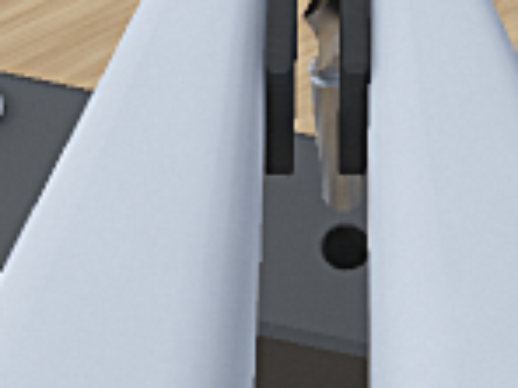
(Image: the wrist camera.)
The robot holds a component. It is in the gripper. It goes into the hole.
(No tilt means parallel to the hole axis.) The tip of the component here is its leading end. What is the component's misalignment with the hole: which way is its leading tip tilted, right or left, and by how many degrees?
Right, 4 degrees
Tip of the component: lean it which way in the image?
Left
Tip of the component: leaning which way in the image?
Right
